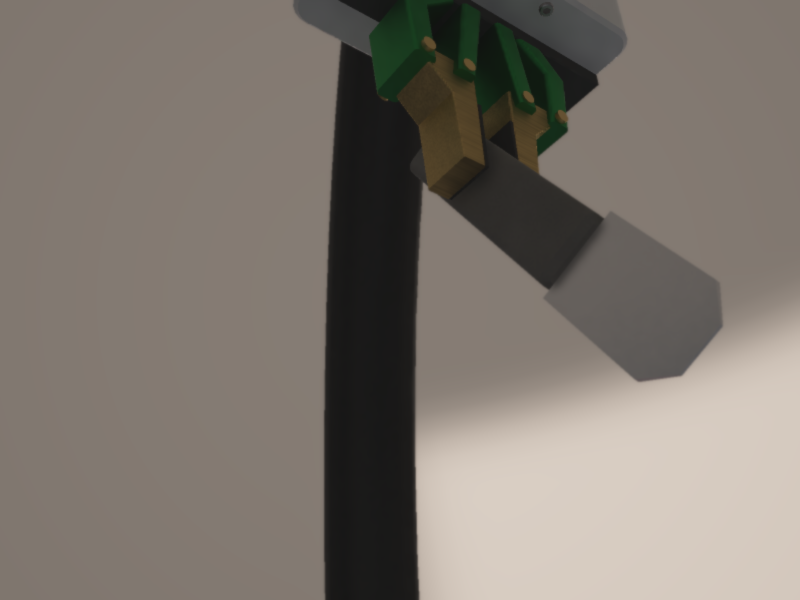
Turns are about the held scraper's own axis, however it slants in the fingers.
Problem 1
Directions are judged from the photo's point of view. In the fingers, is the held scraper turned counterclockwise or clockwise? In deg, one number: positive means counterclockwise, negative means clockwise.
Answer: -9.3
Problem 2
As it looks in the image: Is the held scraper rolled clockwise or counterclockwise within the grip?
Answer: Clockwise
